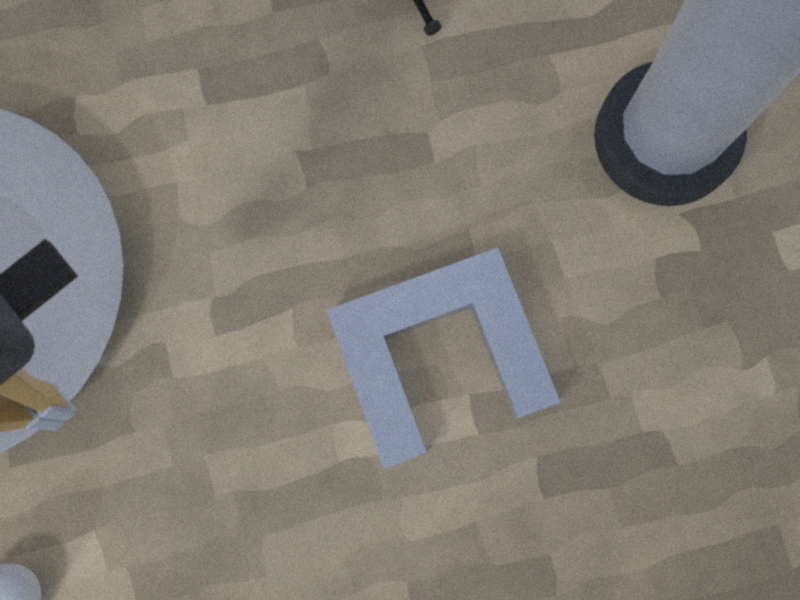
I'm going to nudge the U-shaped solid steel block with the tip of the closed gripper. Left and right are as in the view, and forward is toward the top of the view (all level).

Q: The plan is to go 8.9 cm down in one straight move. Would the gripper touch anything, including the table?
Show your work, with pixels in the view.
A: Path of the gripper's tip: (55, 406) to (119, 416)
Height above the table: 11.7 cm to 2.7 cm
Nothing is in the way.
Answer: No.
